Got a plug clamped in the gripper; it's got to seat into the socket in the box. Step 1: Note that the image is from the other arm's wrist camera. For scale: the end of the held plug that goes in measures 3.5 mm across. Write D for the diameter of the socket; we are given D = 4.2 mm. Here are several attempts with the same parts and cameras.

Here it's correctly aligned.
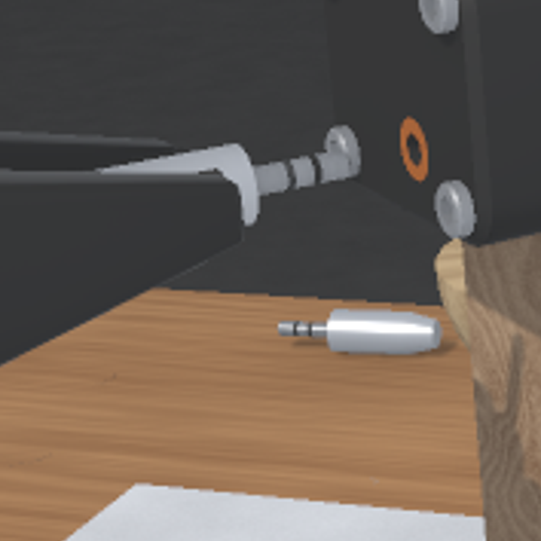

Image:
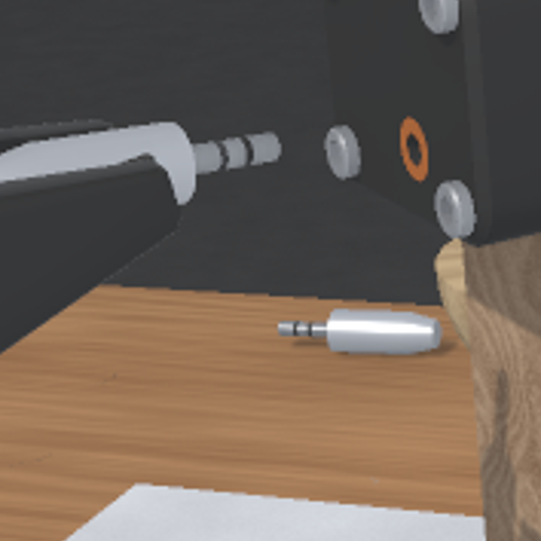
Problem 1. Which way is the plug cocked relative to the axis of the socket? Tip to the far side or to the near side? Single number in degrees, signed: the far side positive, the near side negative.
10
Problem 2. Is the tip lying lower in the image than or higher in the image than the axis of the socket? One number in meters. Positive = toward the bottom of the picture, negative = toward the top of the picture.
-0.004
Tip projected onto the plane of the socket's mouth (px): (405, 121)

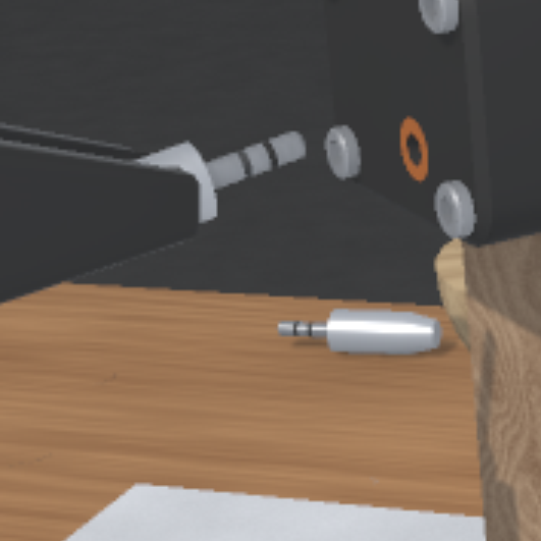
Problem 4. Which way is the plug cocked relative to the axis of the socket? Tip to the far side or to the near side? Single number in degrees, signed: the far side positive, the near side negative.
-4
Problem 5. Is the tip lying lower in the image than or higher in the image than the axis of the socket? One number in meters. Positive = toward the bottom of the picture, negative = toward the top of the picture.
-0.004
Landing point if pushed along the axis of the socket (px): (388, 125)

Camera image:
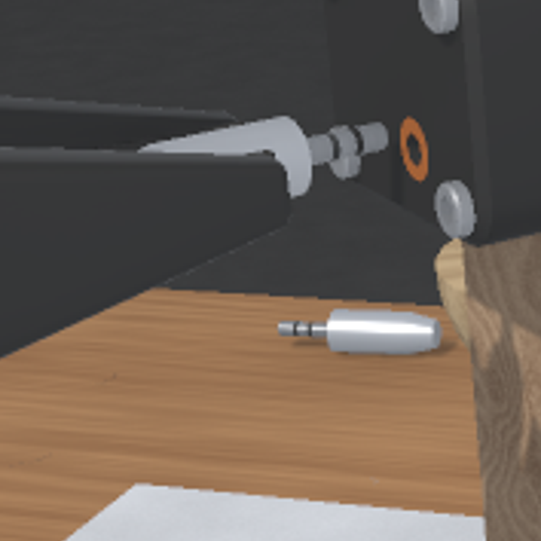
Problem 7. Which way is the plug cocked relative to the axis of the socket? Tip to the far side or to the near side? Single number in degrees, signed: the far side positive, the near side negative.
10
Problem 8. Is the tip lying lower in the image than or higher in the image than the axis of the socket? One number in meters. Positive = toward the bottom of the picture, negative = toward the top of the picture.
-0.003
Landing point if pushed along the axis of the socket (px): (398, 132)
